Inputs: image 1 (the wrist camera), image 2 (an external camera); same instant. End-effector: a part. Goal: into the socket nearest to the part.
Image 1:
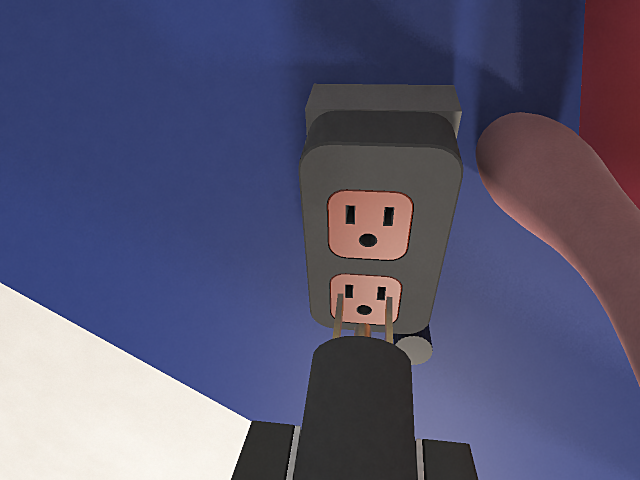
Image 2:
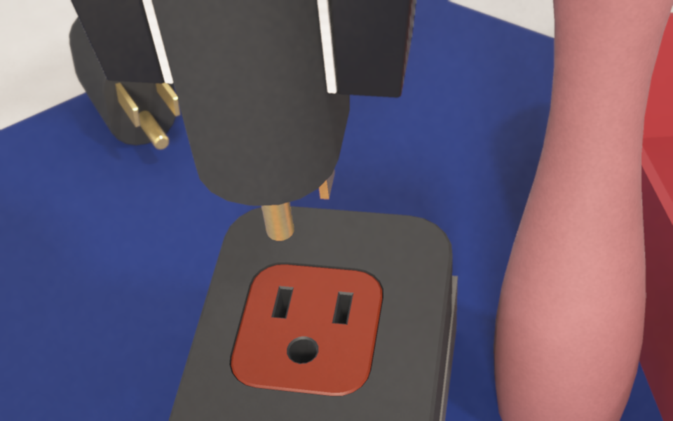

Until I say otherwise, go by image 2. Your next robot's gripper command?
It's lined up and straight, so slide it straight in.
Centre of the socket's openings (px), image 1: (368, 227)
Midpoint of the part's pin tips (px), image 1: (363, 313)
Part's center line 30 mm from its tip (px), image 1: (357, 421)
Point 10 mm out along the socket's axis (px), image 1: (367, 247)
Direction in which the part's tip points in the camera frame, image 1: [0.12, -0.66, 0.74]
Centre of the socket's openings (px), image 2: (308, 325)
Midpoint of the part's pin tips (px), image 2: (287, 205)
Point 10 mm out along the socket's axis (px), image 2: (303, 296)
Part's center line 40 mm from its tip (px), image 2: (256, 27)
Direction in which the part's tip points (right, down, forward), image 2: [0.08, 0.65, 0.76]
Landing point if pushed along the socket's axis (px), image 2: (308, 325)
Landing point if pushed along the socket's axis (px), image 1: (368, 227)
